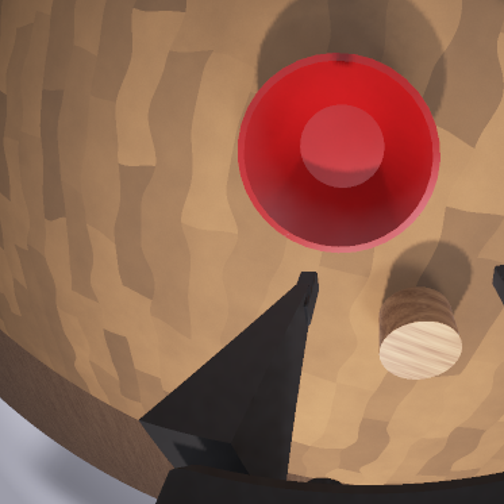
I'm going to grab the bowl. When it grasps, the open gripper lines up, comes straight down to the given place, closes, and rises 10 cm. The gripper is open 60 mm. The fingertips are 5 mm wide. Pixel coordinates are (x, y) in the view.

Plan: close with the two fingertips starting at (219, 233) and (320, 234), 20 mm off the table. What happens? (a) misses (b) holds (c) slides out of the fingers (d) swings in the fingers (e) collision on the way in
e
